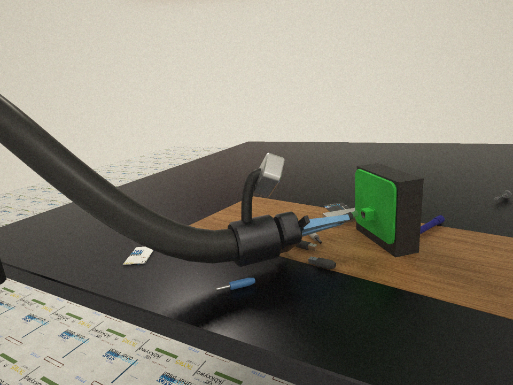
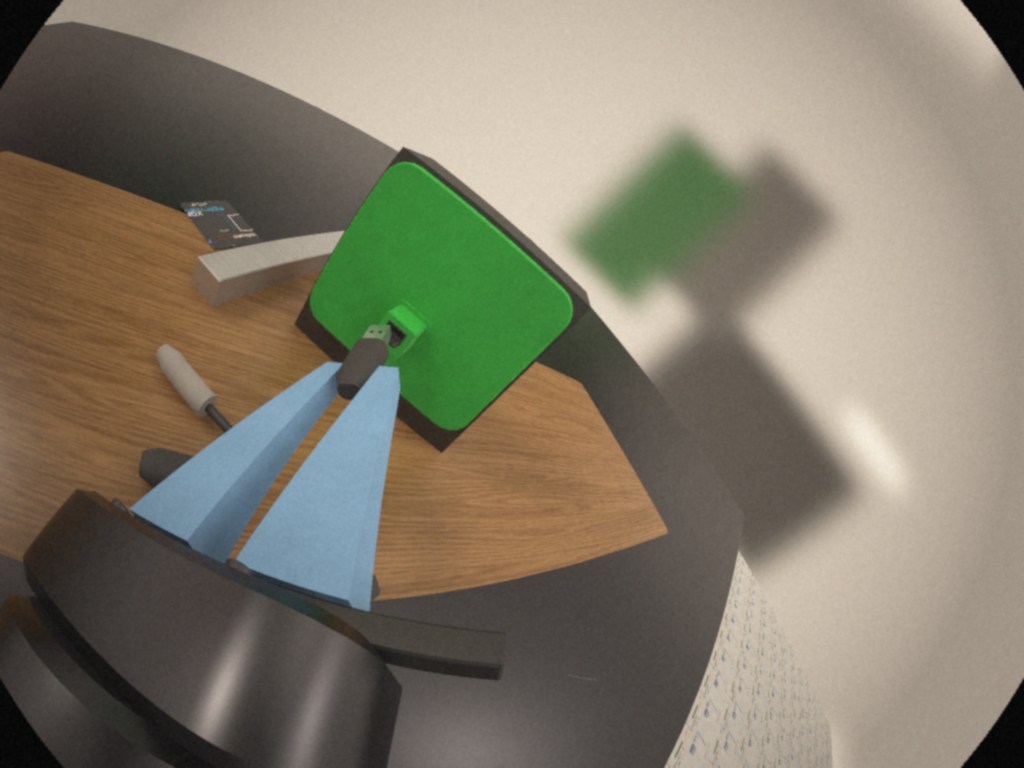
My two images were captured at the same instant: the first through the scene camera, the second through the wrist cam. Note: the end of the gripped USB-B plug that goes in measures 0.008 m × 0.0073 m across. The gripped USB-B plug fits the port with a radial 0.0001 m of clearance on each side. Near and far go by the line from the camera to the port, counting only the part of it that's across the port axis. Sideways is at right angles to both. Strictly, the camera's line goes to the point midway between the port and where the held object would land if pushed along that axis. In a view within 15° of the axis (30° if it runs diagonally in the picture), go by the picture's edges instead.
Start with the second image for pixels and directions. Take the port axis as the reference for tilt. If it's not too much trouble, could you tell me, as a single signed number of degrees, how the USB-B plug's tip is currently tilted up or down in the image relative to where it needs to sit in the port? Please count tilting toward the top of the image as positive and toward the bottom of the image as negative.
+14.9°
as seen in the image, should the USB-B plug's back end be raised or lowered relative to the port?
it should be raised.
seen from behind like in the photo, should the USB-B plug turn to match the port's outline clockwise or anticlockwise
clockwise
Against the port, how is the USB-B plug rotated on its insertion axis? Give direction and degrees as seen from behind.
Anticlockwise 37.3°
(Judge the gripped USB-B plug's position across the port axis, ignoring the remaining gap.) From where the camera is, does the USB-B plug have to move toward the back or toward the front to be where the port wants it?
back
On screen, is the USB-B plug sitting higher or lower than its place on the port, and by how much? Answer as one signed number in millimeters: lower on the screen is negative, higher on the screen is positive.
+3.5 mm
